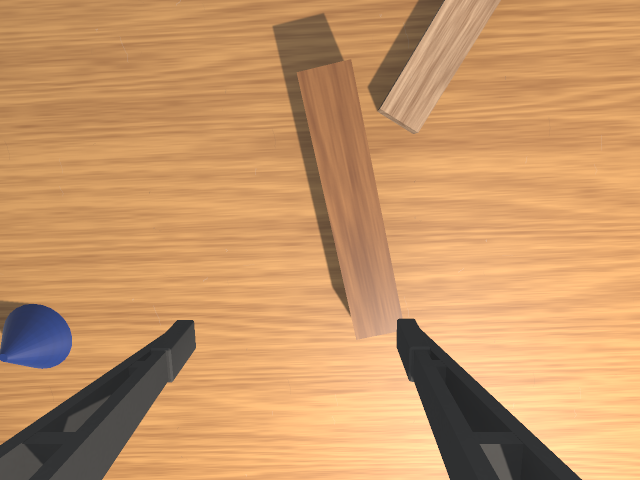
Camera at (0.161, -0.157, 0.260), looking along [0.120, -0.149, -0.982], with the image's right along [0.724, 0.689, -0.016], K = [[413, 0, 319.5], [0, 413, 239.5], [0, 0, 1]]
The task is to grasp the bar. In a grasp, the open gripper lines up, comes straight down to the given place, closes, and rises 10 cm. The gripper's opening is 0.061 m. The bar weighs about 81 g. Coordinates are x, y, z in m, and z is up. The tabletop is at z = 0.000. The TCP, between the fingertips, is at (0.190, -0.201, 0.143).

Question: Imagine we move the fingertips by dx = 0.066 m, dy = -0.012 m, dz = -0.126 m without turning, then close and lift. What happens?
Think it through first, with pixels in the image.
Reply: Open fingertips: (325, 332) and (422, 331)
Their height above the table: 0.017 m
Way in: clear.
The fingers overlap it by 0.013 m from their tips.
They meet a corner or a slope.
That's too steep for friction to hold.
Answer: It slips out as the fingers close.

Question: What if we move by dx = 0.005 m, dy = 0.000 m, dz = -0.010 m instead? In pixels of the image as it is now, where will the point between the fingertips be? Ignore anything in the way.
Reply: (309, 331)

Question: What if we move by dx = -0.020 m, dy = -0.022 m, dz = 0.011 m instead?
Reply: (185, 355)

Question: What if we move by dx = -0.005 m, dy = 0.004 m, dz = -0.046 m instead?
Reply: (301, 273)

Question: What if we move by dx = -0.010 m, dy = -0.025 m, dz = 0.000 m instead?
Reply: (216, 368)

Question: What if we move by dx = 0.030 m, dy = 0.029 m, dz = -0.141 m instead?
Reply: (377, 242)

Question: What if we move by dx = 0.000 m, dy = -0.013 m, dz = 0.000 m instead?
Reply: (266, 362)
